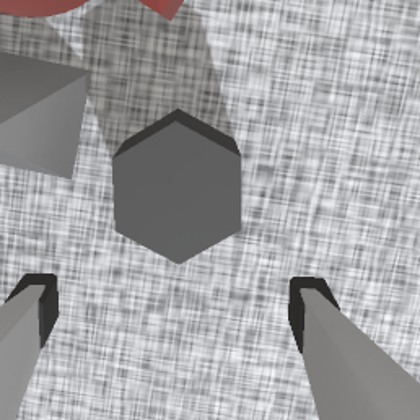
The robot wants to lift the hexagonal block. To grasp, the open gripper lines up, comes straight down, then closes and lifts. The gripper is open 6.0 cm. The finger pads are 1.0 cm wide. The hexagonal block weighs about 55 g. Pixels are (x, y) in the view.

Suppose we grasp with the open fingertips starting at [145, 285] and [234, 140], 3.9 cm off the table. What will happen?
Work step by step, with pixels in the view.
Way in: clear.
Between the pads: nothing. They close 0.3 cm short of it.
Answer: The fingers miss it, and close on air.
